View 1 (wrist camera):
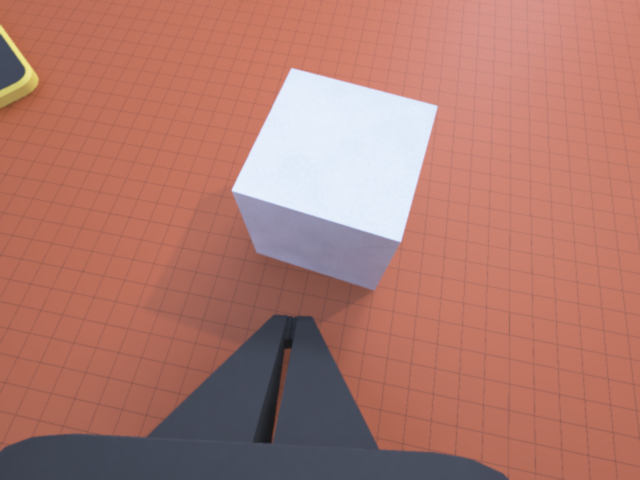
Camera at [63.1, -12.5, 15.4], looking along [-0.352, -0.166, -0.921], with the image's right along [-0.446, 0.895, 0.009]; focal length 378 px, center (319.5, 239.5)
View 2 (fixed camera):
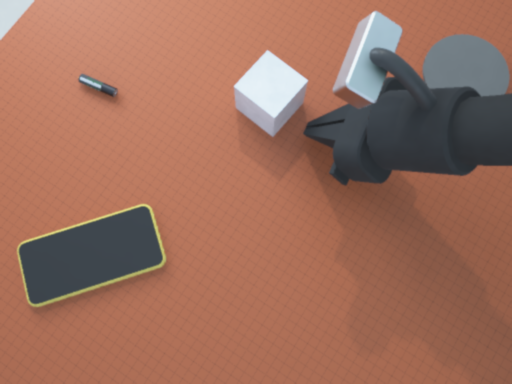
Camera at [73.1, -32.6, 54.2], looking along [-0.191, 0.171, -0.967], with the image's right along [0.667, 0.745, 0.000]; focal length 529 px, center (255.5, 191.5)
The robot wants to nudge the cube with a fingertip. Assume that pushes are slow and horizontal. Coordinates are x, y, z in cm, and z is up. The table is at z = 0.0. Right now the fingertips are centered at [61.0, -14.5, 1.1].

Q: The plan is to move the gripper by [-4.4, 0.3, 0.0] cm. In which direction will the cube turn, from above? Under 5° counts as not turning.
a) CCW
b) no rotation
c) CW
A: a
